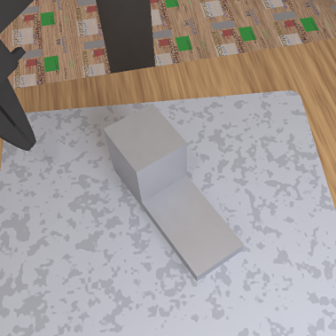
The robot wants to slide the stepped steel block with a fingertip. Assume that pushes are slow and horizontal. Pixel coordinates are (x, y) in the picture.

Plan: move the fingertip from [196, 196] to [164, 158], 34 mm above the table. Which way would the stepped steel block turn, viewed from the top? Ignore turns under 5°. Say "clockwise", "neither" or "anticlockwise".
anticlockwise
